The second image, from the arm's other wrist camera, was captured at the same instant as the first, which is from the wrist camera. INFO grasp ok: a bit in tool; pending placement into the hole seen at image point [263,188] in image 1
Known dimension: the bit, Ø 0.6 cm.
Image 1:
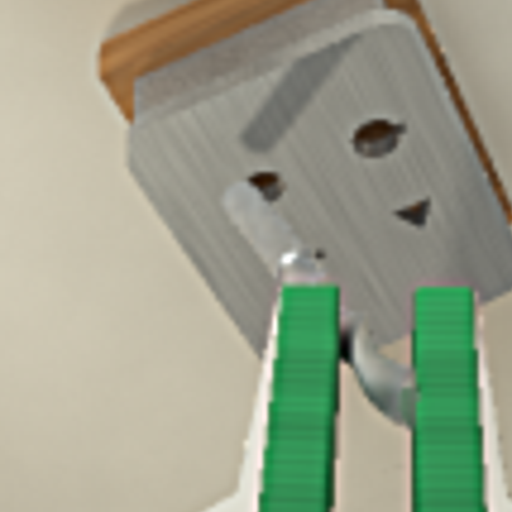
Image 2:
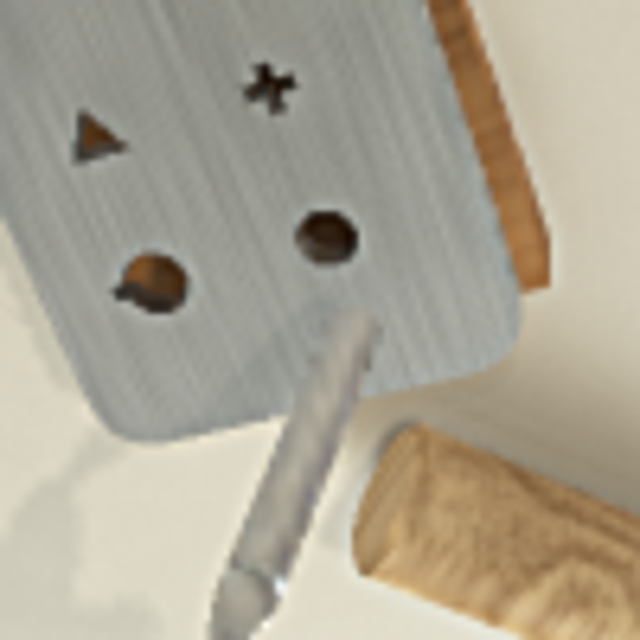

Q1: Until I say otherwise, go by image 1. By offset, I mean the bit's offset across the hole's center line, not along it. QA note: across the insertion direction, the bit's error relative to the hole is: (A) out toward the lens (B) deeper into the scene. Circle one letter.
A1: A
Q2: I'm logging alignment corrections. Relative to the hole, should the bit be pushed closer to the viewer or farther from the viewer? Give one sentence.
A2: It should be pushed farther from the viewer.
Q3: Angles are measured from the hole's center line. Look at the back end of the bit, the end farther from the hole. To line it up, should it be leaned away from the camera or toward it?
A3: Away
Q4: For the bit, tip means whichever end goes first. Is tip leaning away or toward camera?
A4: away
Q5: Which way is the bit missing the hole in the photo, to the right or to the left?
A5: It's missing it to the left.
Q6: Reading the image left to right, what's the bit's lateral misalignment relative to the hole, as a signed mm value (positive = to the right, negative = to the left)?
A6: -4.0 mm
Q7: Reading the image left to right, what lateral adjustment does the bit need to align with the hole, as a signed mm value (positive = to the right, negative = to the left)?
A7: +4.0 mm
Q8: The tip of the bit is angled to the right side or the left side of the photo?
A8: It is angled to the left side.
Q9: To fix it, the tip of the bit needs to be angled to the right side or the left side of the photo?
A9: It needs to be angled to the right side.
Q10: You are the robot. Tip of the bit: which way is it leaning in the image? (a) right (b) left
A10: b
